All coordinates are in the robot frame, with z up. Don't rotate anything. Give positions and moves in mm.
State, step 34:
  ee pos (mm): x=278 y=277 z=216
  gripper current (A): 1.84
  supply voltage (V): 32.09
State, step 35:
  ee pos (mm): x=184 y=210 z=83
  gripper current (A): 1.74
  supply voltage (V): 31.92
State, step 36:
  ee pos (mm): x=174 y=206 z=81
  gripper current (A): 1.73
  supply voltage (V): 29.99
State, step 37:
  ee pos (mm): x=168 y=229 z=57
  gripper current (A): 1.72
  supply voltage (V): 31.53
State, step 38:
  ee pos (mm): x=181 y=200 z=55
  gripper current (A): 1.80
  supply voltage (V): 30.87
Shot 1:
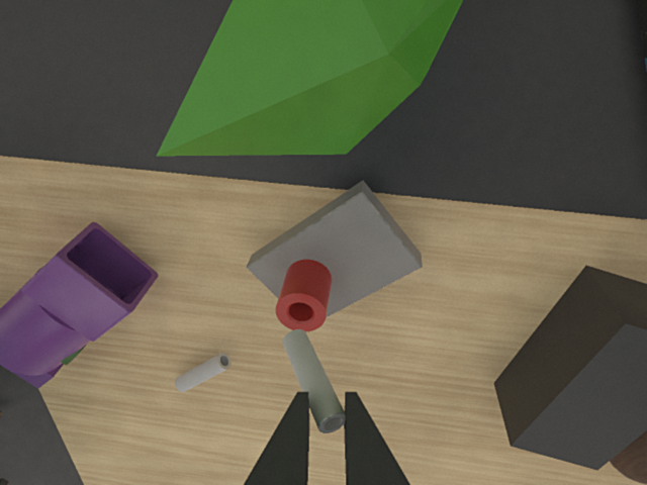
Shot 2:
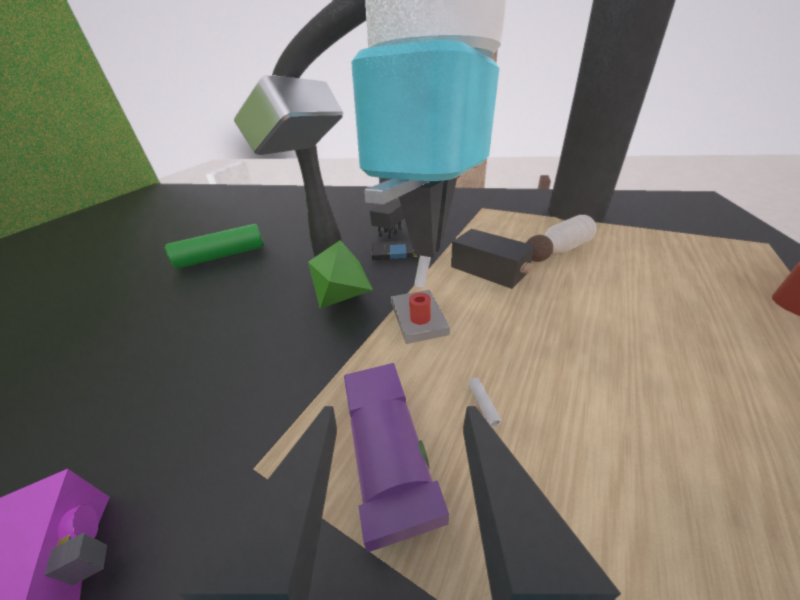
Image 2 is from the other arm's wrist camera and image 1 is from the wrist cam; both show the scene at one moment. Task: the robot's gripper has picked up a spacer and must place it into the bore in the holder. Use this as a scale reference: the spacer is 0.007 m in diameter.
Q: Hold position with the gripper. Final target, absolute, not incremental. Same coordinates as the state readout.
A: x=181 y=200 z=55

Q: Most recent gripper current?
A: 1.80 A

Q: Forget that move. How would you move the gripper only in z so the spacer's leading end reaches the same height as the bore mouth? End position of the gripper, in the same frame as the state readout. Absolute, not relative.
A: x=181 y=200 z=45
